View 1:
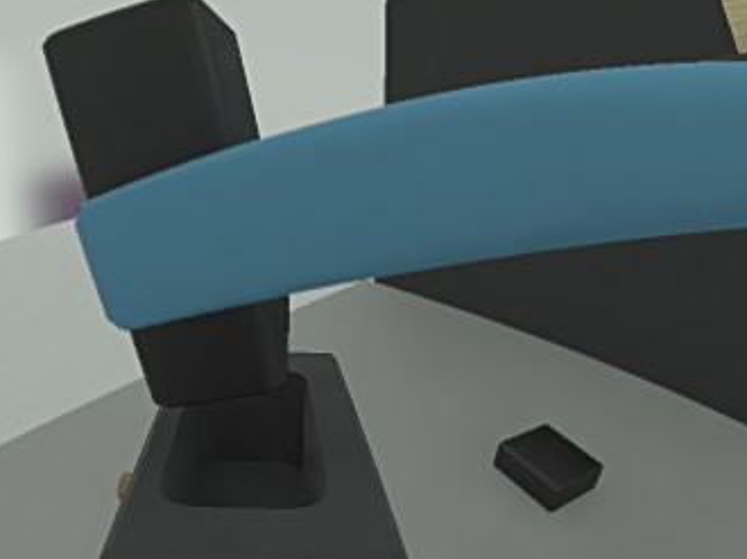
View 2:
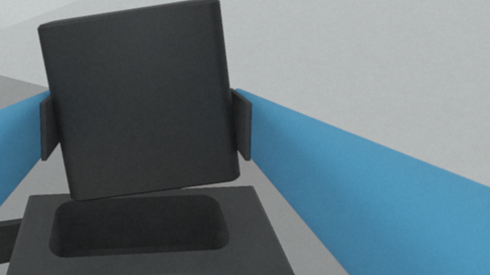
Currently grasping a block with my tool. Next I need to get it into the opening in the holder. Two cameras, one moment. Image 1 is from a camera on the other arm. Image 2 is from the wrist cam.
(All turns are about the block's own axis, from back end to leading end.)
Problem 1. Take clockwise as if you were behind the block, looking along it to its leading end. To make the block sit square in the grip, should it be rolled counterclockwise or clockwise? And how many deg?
Counterclockwise, 1 deg

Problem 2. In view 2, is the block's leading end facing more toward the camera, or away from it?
Away
